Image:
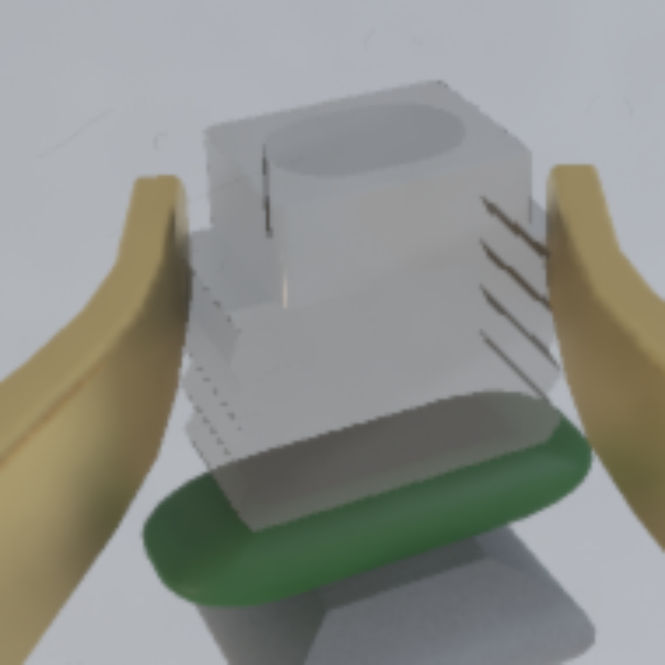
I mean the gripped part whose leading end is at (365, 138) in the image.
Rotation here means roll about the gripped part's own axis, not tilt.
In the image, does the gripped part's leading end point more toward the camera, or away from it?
toward
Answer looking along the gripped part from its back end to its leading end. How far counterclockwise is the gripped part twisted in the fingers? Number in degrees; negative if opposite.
-24.1
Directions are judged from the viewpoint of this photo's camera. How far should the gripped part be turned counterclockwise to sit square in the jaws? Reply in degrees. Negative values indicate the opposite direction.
-24.1
